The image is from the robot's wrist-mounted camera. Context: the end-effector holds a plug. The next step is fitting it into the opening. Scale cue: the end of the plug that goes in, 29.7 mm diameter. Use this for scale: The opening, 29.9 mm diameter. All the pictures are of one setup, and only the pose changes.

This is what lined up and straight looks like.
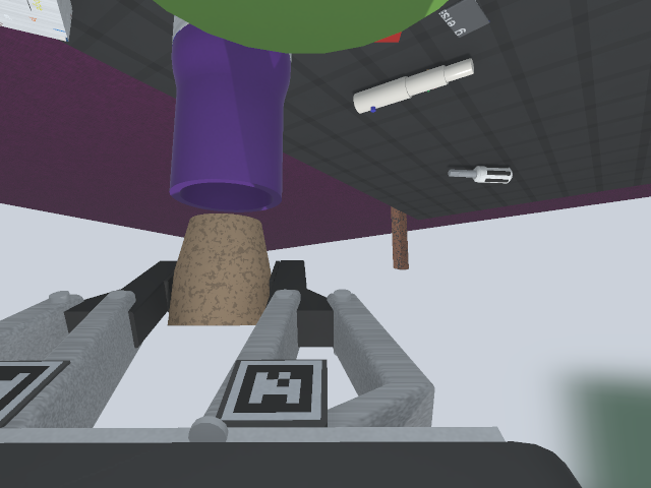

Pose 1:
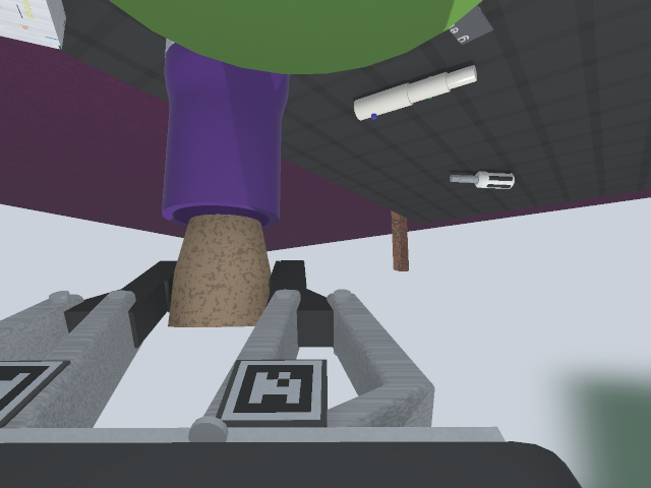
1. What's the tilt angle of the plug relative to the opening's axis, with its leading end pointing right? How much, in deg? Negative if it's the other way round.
0
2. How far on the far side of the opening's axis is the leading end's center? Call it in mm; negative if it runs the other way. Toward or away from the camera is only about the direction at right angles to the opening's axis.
3.8
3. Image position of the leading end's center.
(225, 222)
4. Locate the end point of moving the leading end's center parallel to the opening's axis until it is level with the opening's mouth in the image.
(226, 221)

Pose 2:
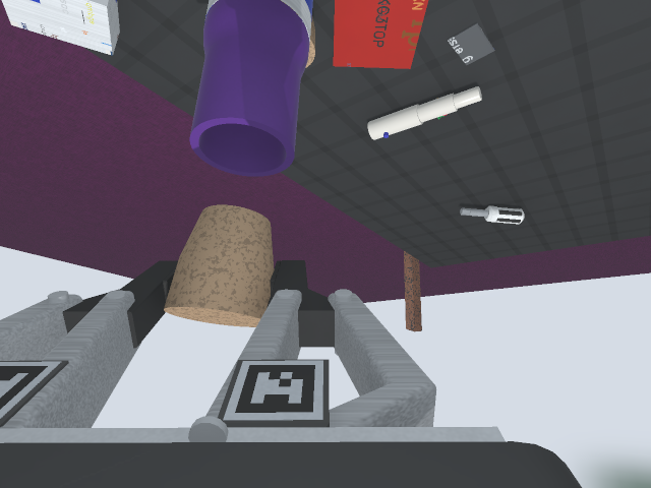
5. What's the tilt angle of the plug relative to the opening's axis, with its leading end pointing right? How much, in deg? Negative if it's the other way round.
3
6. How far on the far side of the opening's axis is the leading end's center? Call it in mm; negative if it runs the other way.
2.7
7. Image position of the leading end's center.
(236, 219)
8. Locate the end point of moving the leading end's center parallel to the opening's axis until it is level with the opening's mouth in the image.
(245, 155)

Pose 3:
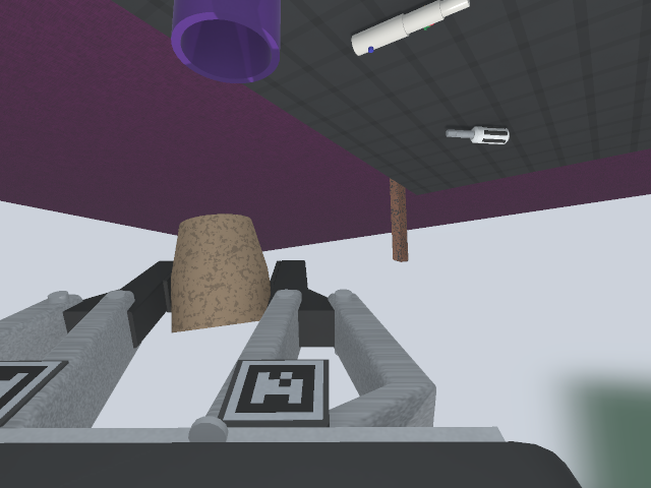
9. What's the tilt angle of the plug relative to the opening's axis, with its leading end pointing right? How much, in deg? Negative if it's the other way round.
-8
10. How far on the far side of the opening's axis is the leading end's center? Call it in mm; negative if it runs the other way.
5.7
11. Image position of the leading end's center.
(216, 223)
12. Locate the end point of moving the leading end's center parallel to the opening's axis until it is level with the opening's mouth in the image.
(224, 62)

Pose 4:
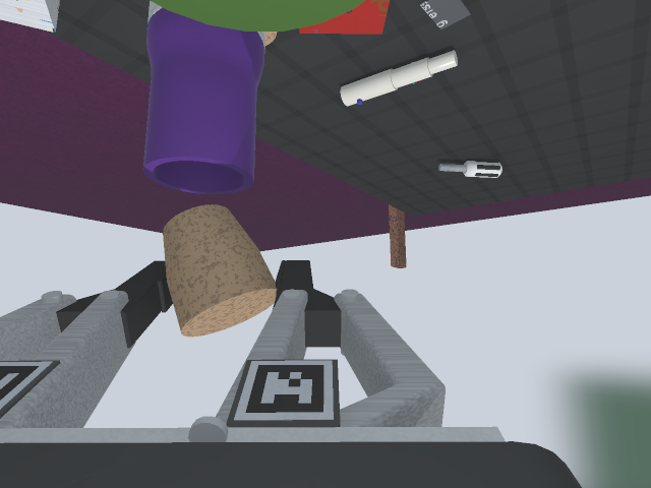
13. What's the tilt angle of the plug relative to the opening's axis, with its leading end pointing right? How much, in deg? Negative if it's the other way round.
-21
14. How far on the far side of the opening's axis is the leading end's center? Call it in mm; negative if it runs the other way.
0.1
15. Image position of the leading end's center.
(198, 224)
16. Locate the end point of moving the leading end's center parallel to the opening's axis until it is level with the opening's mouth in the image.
(200, 178)

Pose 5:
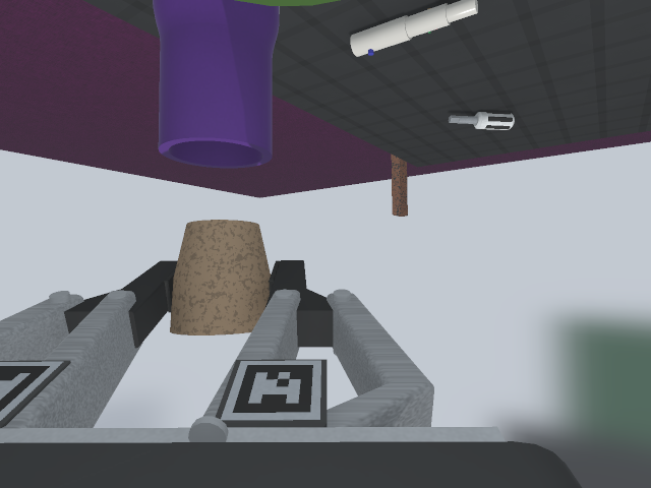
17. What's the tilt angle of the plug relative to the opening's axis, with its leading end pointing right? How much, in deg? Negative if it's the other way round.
0
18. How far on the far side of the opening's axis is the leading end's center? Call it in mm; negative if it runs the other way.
-2.3
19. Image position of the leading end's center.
(223, 225)
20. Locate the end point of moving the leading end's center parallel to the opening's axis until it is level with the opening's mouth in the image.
(224, 153)

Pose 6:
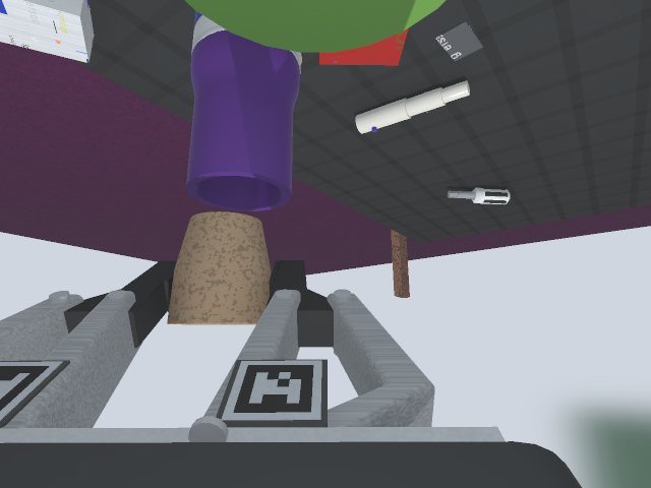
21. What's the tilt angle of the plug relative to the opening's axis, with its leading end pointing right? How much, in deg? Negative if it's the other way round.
-1
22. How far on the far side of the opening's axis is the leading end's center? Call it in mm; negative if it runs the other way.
-4.9
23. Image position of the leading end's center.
(226, 221)
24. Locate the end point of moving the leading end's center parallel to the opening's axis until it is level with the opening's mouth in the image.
(229, 187)

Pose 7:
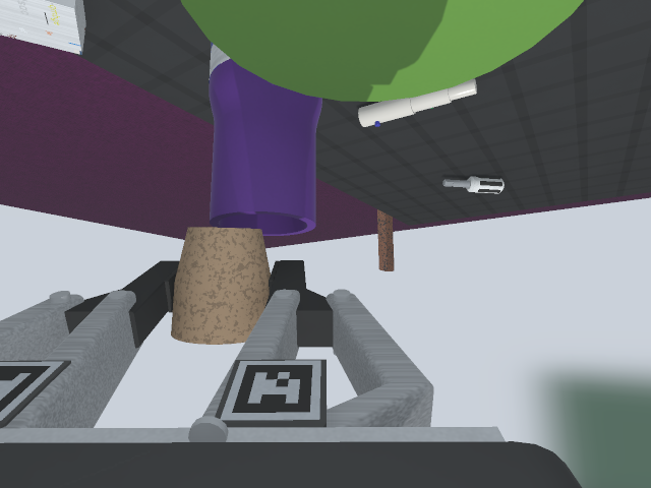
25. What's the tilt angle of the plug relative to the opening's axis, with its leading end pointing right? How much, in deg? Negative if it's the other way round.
-1
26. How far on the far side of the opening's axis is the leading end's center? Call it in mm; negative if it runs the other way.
-6.9
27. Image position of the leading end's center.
(225, 228)
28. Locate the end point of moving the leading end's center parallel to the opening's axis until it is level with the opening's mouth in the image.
(226, 218)
